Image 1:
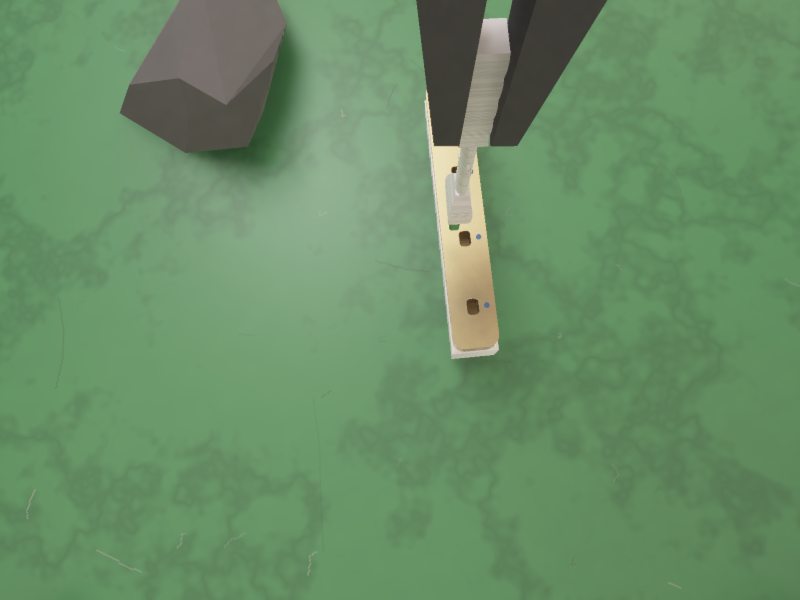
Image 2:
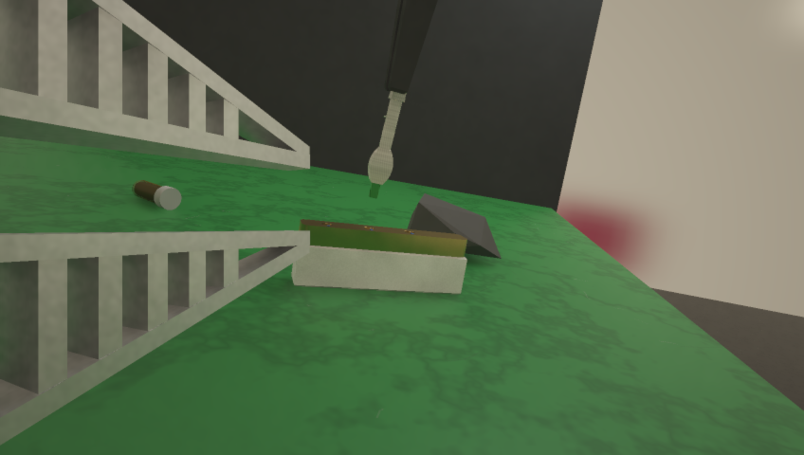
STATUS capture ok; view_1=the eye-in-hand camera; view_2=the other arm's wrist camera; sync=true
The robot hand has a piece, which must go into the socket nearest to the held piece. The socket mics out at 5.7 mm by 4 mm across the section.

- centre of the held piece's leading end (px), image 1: (453, 223)
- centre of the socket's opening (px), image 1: (464, 238)
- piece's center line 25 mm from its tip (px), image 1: (460, 190)
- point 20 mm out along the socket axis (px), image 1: (467, 221)
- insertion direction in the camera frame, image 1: [0.08, 0.17, 0.98]
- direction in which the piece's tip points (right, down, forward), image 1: [0.02, 0.25, 0.97]
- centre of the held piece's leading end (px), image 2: (372, 197)
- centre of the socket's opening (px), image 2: (369, 228)
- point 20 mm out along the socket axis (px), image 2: (374, 194)
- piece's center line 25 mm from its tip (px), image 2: (382, 155)
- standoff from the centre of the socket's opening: 18 mm
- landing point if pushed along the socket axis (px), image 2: (368, 226)
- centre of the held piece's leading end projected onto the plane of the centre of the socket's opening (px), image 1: (452, 238)
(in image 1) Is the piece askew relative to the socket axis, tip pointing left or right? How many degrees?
3° left
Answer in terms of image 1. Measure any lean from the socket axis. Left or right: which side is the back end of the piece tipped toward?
Right
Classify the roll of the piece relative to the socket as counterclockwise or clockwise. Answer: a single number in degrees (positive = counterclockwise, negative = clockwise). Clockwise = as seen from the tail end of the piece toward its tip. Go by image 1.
-2
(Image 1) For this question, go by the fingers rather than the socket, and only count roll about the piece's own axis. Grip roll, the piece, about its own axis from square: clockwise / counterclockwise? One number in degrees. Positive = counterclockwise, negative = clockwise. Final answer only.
3
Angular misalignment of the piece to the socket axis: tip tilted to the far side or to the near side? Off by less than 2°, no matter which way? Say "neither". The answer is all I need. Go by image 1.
near side
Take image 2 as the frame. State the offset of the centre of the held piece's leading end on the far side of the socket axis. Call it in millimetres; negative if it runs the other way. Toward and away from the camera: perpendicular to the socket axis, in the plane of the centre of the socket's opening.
4
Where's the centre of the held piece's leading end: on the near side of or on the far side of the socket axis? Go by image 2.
far side
